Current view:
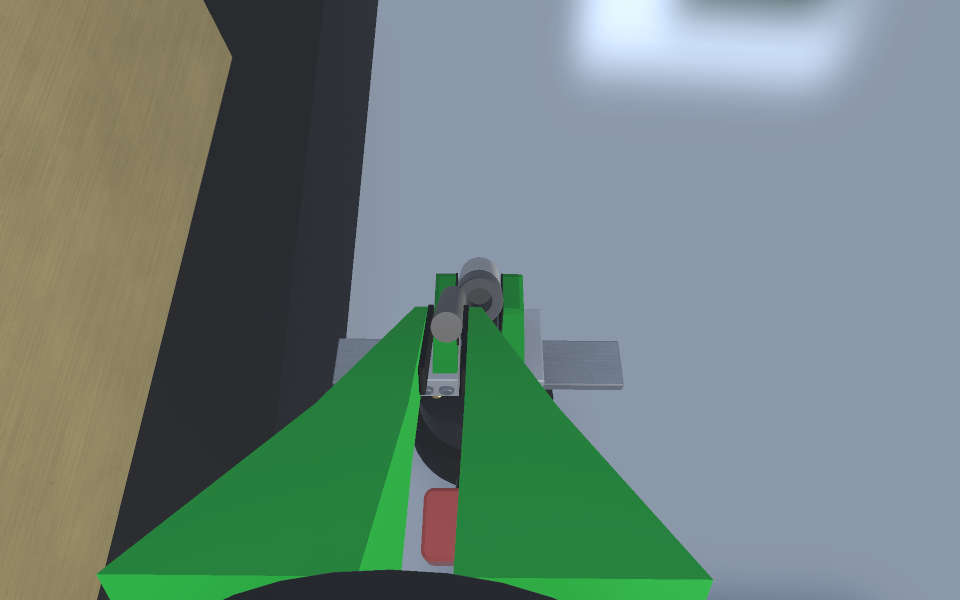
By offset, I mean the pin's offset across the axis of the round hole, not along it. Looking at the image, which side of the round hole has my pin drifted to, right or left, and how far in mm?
Left, 7.7 mm
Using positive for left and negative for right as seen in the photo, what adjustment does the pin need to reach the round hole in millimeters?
-7.7 mm
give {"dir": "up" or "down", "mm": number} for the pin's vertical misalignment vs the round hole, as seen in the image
{"dir": "up", "mm": 1.0}
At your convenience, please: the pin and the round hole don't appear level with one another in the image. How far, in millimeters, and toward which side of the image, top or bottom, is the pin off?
Toward the top, 1.0 mm
